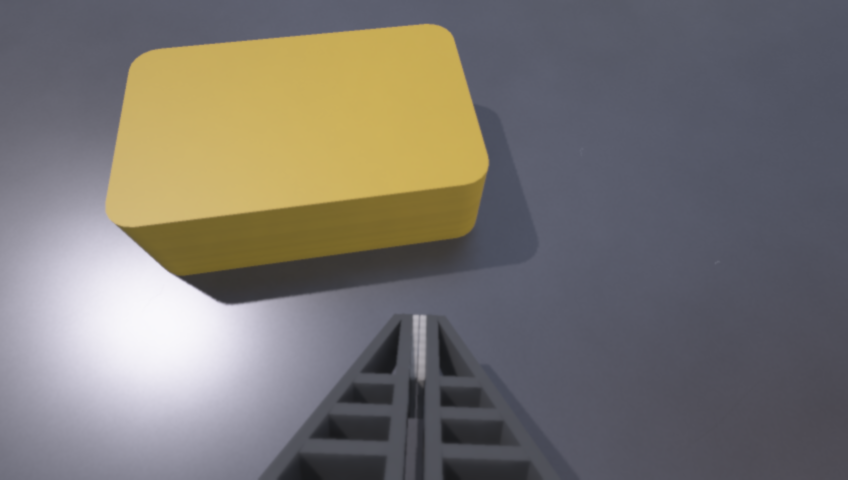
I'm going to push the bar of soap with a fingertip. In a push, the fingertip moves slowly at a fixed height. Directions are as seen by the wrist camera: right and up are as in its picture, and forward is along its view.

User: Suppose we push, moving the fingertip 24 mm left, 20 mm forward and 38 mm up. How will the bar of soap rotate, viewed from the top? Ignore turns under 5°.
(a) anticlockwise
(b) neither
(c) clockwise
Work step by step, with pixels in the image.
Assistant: The push goes from (419, 333) to (331, 176).
In the image, it goes mostly up.
The center of mass is at (309, 144).
The push's line passes through the center of mass.
Pushing up, through the center of mass, slides it with almost no turn.
Answer: b

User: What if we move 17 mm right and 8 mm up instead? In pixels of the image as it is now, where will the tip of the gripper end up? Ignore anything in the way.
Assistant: (495, 298)

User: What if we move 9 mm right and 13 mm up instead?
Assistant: (459, 276)

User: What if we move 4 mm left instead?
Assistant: (401, 333)
